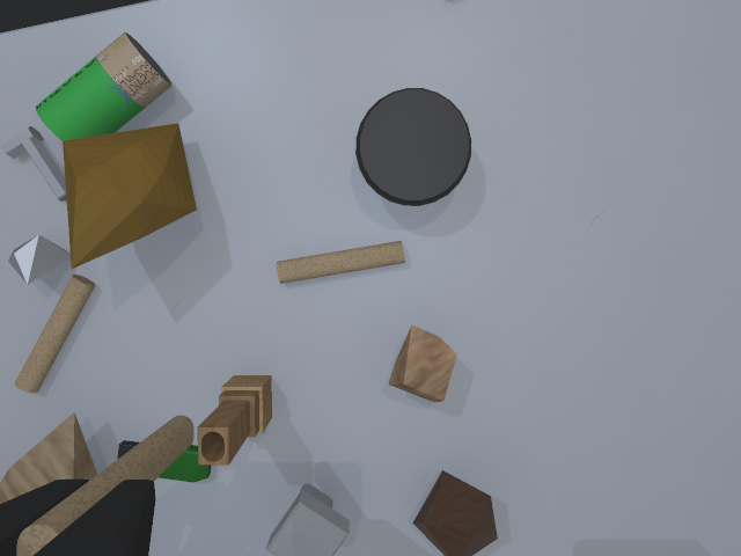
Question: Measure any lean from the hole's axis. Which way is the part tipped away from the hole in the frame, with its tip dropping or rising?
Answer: dropping
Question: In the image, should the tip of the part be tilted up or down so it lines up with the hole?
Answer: up
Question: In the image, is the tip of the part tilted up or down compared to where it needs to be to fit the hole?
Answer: down
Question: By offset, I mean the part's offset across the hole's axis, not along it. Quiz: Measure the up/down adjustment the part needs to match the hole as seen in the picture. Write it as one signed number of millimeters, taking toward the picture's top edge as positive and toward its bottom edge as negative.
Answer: -15.8 mm
